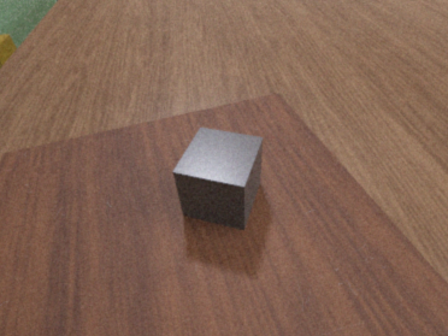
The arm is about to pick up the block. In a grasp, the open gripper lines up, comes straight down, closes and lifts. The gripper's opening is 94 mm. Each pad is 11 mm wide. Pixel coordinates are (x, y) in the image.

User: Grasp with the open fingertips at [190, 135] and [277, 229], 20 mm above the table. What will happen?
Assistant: It's held firmly, and lifts cleanly.
